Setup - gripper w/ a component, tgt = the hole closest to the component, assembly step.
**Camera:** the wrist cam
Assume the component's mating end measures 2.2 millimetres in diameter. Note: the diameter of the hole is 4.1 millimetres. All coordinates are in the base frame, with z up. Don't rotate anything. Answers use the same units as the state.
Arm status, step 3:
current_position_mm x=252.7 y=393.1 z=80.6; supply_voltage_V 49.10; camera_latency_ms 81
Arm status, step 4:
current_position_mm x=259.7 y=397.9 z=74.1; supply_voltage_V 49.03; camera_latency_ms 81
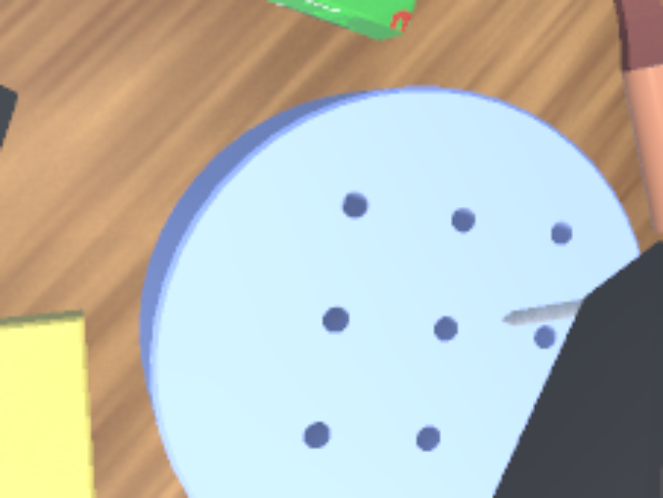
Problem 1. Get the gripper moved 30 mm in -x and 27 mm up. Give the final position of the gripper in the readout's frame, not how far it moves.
x=229.7 y=397.9 z=101.1

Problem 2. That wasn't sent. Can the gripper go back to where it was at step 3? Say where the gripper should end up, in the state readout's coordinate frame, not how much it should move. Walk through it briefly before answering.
Now at x=259.7 y=397.9 z=74.1
Move by x=-7.0 y=-4.8 z=6.5
x: 259.7 - 7.0 = 252.7
y: 397.9 - 4.8 = 393.1
z: 74.1 + 6.5 = 80.6
Answer: x=252.7 y=393.1 z=80.6
